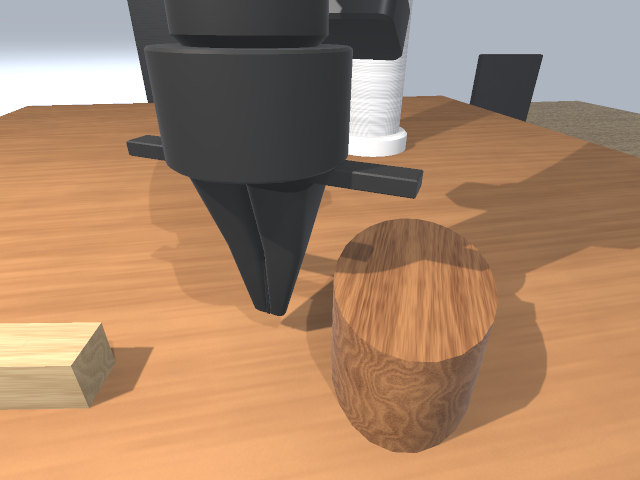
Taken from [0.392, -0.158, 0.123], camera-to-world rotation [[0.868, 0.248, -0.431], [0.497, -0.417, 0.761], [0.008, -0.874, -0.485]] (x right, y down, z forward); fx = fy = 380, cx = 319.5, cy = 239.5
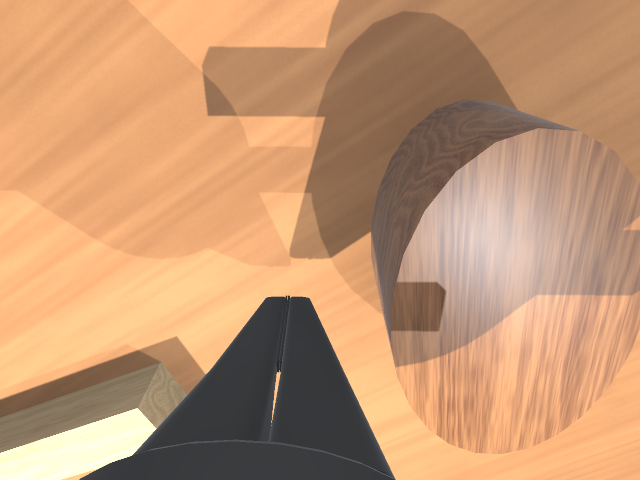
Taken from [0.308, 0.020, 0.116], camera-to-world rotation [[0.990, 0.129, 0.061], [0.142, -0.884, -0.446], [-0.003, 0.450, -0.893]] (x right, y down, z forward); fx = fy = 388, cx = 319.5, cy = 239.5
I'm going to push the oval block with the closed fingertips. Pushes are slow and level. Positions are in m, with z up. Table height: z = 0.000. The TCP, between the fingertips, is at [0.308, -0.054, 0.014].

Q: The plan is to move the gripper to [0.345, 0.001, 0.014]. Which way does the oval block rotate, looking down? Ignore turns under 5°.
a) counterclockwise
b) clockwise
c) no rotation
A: b
